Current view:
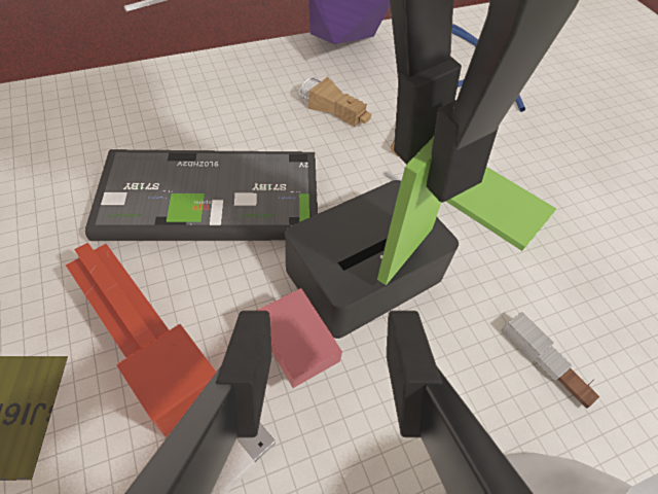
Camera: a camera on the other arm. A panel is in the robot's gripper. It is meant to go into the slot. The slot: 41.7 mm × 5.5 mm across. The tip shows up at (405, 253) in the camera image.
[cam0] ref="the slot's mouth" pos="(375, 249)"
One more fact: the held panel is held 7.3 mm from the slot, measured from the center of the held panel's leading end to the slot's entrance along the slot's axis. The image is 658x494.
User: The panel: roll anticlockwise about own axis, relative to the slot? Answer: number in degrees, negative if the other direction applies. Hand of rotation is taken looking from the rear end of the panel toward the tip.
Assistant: +20
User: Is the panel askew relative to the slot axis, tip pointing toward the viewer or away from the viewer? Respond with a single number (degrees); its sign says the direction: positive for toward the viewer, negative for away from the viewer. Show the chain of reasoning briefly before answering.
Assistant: Tip at (405, 253)
30 mm back along its center line: (417, 214)
If it were straight, that would be at (419, 213)
The difference has a component of 1.3 px toward the viewer
At about 1.78 px/mm, that's 1.3 / 1.78 = 0.7 mm
Its rear end leans asin(0.7 / 30) = 1° that way, so its tip points away from the viewer
So: -1
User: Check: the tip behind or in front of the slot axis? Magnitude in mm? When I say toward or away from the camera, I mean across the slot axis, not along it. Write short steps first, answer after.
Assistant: Tip at (405, 253), slot at (375, 249)
Gap along the axis ≈ 7.3 mm
Pushed straight in, it lands at (402, 262)
Its miss has a component of 4.7 px toward the viewer
Scale that way ≈ 1.65 px/mm
Offset = 4.7 / 1.65 = 2.8 mm
So: in front, 2.8 mm
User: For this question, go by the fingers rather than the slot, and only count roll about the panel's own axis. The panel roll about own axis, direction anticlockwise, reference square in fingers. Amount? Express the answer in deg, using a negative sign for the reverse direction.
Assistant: +23
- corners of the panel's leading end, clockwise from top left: (423, 224), (431, 229), (385, 285), (377, 279)
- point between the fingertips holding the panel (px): (436, 165)
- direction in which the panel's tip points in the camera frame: [-0.04, 0.56, 0.83]
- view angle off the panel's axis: 35°
